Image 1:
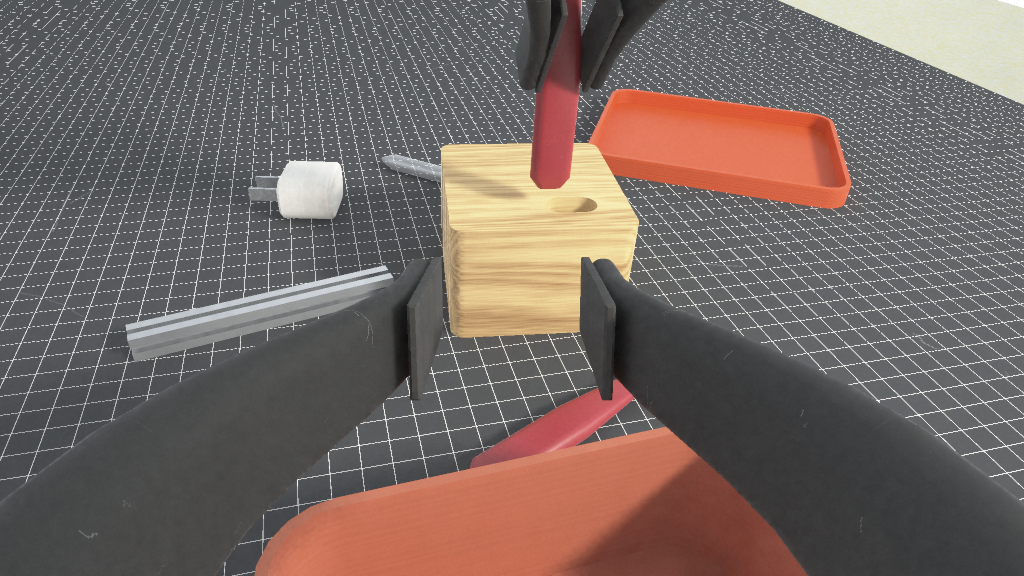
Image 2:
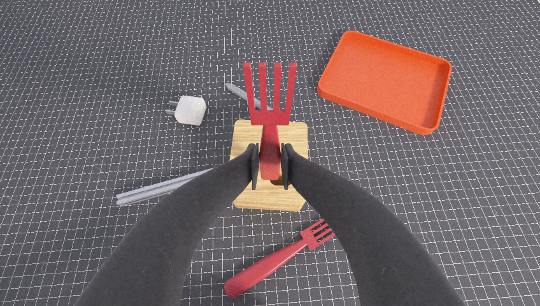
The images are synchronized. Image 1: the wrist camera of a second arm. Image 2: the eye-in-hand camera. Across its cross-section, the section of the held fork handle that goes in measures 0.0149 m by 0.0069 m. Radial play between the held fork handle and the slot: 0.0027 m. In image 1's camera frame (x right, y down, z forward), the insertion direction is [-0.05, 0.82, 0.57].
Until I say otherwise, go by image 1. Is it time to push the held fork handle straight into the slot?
Not yet. Roll the held fork handle 3° clockwise, as seen from its top. Move the held fork handle 9 mm to the right and 5 mm away from the viewer. Then push it straight in.
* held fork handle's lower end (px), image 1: [549, 186]
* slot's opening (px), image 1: [570, 204]
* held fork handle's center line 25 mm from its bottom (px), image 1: [555, 121]
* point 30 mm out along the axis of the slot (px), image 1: [578, 129]
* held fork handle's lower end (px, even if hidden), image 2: [269, 177]
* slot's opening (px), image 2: [281, 178]
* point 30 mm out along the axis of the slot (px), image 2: [282, 166]
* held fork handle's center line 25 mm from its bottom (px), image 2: [269, 166]
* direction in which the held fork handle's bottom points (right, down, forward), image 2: [0.00, 0.42, 0.91]
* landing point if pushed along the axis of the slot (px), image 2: [270, 180]
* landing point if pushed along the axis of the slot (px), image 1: [547, 208]
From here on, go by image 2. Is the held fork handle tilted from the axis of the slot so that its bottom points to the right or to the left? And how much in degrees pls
left, 1°
